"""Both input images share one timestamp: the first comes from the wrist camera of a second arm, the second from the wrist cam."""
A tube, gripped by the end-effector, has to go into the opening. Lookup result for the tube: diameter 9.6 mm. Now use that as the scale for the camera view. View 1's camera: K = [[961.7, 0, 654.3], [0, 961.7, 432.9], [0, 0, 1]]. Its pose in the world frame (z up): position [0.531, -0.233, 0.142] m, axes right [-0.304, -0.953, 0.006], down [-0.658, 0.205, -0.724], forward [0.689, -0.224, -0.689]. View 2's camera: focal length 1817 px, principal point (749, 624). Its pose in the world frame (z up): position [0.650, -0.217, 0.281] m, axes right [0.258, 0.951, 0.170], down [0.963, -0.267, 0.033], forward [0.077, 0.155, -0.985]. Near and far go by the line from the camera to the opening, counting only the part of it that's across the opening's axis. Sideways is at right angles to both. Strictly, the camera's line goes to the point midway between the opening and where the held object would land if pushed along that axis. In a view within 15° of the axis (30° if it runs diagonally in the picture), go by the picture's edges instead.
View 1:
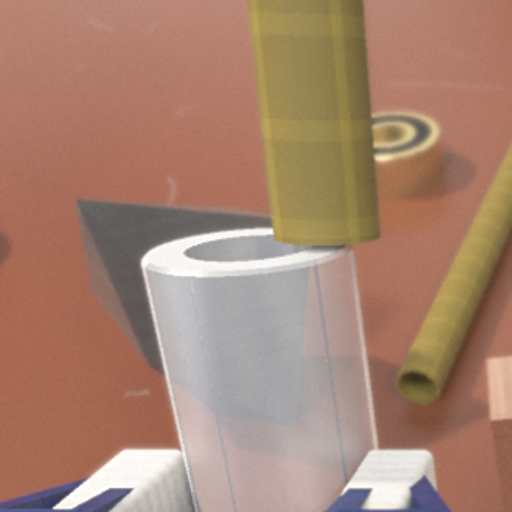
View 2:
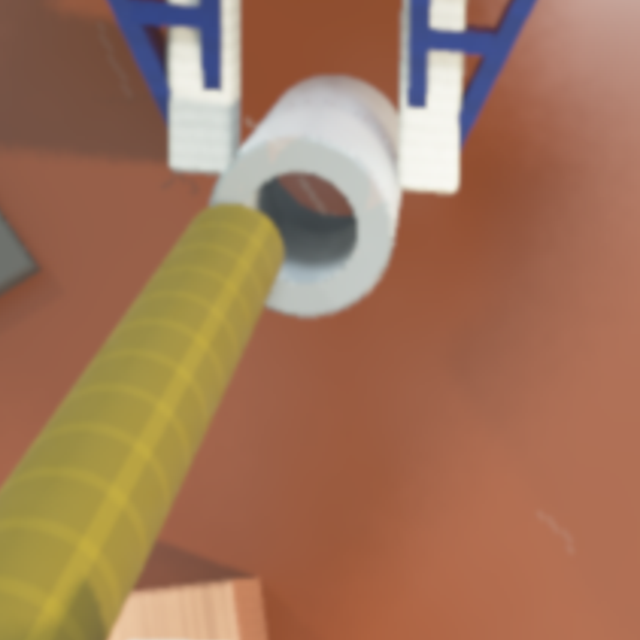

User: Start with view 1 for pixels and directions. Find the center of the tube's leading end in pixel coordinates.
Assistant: (328, 237)
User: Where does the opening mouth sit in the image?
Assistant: (249, 247)
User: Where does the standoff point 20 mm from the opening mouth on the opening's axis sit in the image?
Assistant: (209, 9)
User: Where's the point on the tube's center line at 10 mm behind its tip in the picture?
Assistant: (318, 125)
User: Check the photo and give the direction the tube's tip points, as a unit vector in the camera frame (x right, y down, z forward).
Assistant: [-0.03, 0.94, 0.35]
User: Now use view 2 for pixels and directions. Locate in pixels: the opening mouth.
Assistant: (301, 228)
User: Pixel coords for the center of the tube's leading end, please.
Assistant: (234, 250)
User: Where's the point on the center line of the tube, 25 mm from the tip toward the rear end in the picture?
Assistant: (195, 317)
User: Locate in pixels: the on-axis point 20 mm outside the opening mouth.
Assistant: (284, 266)
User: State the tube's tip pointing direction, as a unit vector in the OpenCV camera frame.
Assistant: [-0.12, -0.42, 0.90]
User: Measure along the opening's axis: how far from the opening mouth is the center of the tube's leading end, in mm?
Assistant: 0.4 mm
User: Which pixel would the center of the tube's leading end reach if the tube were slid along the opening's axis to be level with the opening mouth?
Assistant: (234, 250)
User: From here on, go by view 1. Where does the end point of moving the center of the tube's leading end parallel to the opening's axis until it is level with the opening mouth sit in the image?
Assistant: (328, 241)
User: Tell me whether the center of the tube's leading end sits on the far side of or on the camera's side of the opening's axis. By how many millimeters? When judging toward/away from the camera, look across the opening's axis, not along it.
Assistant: 0.2 mm to the far side
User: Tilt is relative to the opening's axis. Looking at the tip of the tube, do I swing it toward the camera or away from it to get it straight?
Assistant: Away
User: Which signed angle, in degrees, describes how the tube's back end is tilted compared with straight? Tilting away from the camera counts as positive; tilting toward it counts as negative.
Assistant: +2°
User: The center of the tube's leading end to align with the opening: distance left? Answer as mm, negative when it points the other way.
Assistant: 7.0
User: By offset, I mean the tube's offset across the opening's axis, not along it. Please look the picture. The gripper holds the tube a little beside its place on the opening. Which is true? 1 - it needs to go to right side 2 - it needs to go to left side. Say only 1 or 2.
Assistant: 2
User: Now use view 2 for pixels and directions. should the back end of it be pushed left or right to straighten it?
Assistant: right
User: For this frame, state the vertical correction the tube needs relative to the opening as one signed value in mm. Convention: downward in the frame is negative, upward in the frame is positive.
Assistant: +2.0 mm
